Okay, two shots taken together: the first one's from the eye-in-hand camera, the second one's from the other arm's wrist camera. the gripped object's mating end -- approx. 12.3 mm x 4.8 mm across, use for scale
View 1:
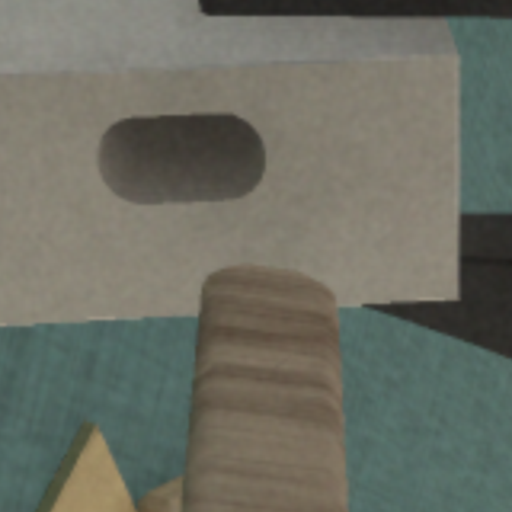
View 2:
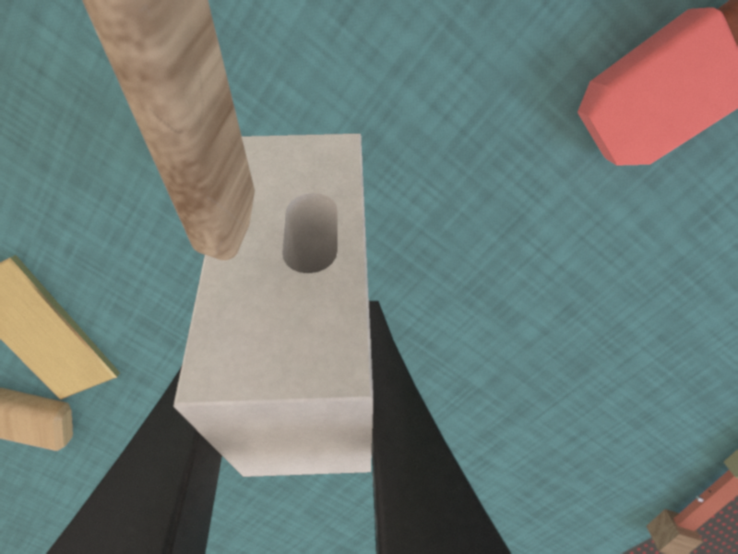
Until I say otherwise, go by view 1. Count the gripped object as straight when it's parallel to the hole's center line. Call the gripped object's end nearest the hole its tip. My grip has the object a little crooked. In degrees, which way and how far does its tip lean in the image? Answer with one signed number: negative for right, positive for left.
-2°
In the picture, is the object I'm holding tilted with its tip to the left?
No
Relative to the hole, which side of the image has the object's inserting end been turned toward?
Right
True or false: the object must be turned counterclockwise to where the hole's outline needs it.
True
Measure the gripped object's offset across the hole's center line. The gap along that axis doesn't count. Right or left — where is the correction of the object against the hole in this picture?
Left
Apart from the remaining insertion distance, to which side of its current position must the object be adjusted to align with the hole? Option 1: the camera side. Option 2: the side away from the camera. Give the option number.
1
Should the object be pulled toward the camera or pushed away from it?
pulled
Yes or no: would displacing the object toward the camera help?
Yes
